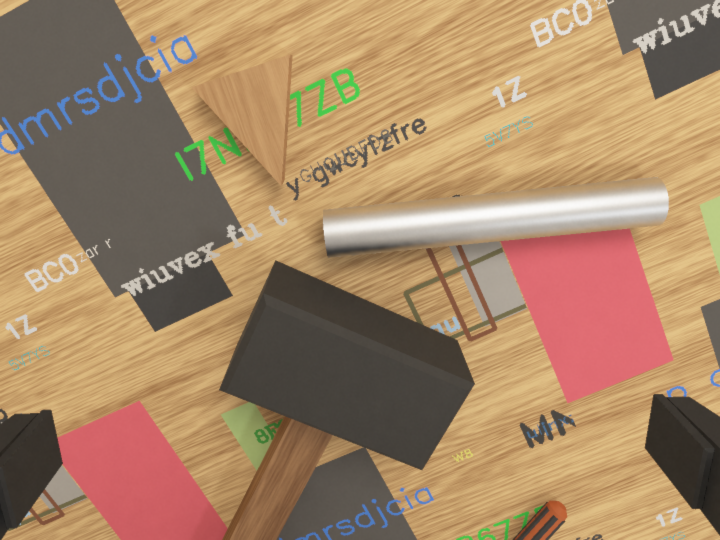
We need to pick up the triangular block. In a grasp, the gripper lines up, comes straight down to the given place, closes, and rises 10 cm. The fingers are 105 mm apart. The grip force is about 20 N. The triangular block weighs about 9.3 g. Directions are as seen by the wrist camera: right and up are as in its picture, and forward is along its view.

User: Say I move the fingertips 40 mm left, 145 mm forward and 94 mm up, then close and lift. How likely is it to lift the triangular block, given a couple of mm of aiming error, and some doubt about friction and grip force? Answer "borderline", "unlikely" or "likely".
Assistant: likely

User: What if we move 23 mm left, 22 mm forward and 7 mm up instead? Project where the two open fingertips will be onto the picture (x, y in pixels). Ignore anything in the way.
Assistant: [5, 372] and [493, 360]
